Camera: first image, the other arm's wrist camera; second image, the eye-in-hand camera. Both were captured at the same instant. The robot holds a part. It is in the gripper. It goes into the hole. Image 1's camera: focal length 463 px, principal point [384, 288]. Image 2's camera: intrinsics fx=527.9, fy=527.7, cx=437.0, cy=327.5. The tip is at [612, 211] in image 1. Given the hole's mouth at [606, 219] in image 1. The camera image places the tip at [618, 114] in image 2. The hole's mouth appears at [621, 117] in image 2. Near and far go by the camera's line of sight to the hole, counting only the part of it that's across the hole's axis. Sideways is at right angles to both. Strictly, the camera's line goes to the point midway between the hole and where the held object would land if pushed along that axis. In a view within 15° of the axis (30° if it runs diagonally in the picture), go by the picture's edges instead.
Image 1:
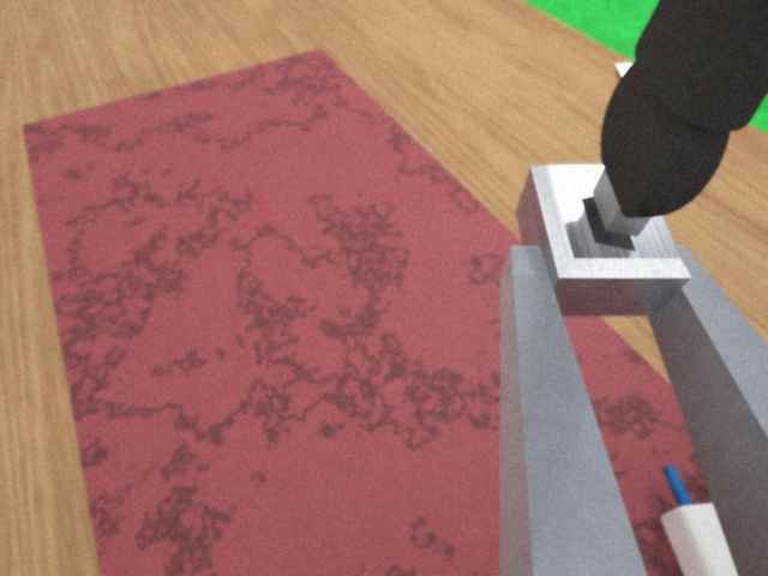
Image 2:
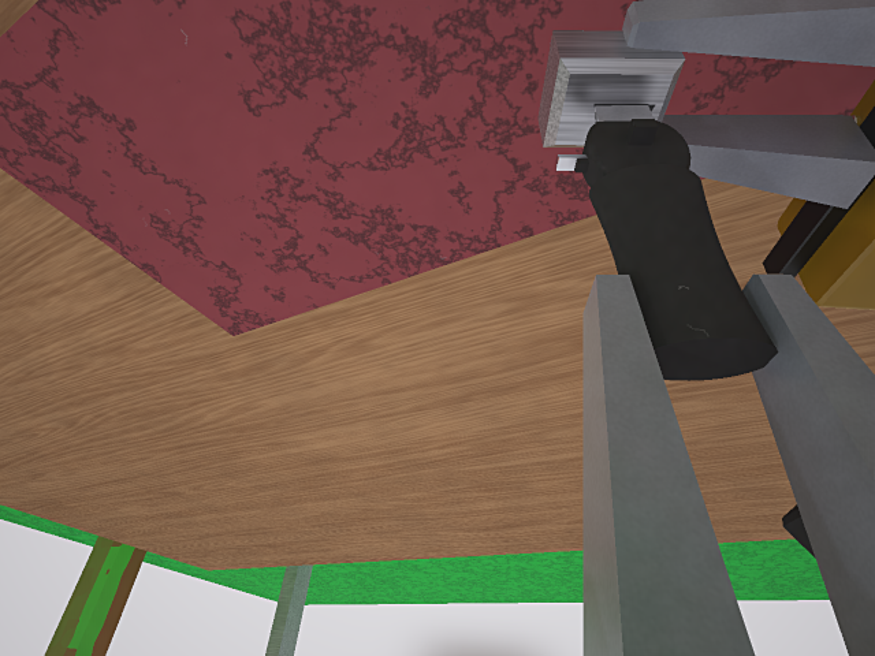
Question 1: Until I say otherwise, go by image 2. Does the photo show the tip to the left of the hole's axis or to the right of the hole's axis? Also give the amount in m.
0.0005 m left
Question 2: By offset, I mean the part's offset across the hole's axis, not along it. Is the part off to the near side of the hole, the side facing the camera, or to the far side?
near
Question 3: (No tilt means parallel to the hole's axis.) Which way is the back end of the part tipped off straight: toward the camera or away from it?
The back end is tipped away from the camera.
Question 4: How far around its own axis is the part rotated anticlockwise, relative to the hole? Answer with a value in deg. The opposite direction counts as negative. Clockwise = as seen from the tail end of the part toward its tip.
1
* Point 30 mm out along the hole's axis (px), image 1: [696, 66]
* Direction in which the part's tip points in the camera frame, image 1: [0.02, 0.54, 0.84]
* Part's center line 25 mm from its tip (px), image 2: [641, 182]
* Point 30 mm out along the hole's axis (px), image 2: [649, 197]
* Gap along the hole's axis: 0.0009 m
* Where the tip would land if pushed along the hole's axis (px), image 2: [617, 112]
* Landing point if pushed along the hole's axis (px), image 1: [610, 214]
